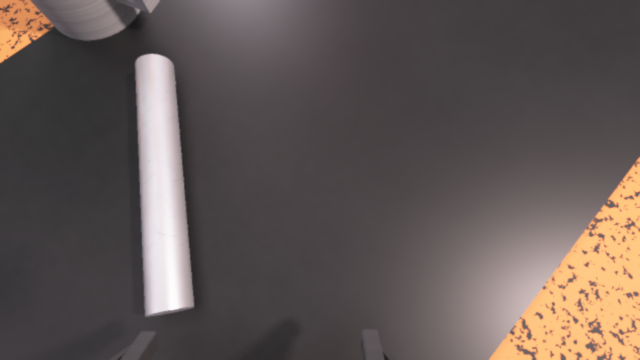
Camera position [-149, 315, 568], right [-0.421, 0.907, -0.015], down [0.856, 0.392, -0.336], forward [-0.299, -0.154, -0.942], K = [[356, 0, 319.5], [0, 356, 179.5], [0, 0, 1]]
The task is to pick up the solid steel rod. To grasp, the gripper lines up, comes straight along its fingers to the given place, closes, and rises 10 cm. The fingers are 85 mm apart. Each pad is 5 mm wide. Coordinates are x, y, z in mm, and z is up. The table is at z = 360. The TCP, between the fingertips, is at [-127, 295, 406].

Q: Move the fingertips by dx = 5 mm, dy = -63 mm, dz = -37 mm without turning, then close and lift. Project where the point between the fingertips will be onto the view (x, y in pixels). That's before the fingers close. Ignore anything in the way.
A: [164, 286]

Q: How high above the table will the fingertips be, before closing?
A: 8 mm

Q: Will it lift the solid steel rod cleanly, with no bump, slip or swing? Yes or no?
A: No
